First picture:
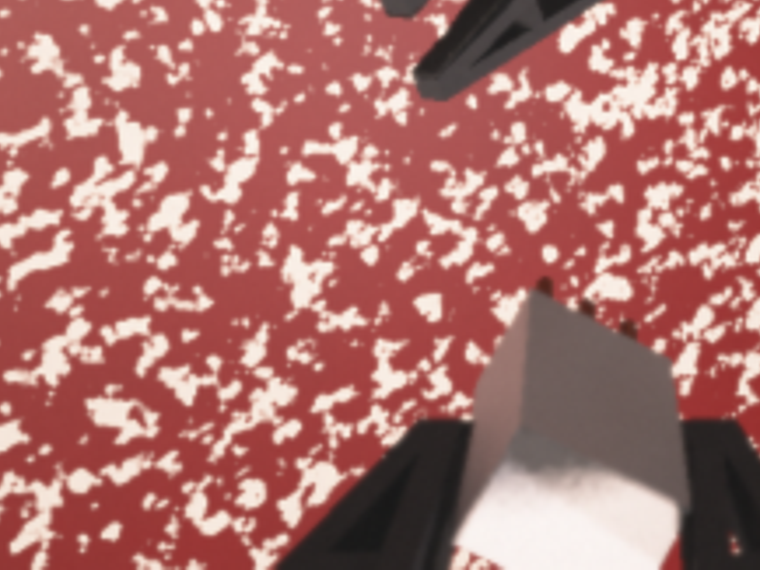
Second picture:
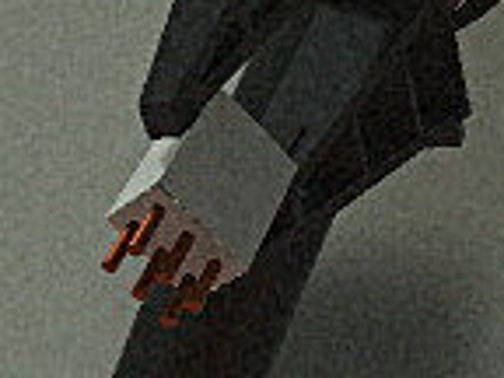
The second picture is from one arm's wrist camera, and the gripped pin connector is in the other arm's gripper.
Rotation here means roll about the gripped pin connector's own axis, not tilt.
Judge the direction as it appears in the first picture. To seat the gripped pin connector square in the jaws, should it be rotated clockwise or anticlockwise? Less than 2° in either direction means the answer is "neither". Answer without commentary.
Anticlockwise
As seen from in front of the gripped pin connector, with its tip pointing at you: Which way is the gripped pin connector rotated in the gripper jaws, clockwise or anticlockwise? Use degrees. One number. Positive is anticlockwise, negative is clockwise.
29
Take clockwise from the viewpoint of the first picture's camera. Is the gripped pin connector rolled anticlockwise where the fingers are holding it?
No
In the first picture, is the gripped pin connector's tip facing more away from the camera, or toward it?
Away
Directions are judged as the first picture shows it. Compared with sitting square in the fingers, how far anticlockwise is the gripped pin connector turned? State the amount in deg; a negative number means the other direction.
-29
